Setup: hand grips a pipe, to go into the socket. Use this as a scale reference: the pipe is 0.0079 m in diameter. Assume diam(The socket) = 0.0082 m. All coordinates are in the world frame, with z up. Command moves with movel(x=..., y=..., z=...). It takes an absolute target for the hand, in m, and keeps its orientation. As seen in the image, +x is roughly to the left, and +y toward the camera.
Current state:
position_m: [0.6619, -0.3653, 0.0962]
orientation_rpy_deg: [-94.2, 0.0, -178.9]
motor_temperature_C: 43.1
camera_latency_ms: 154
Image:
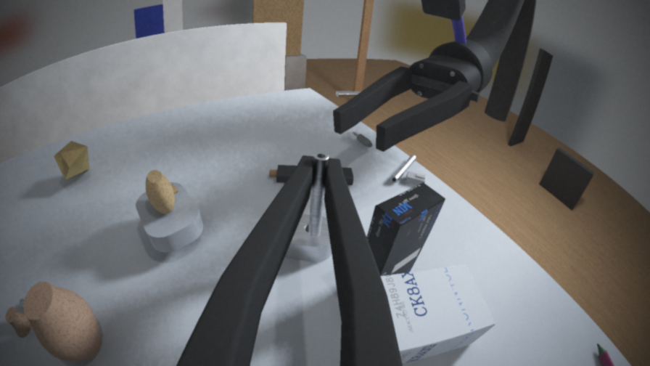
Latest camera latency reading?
154 ms
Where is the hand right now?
[0.6619, -0.3653, 0.0962]
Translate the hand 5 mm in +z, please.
movel(x=0.6619, y=-0.3653, z=0.1012)
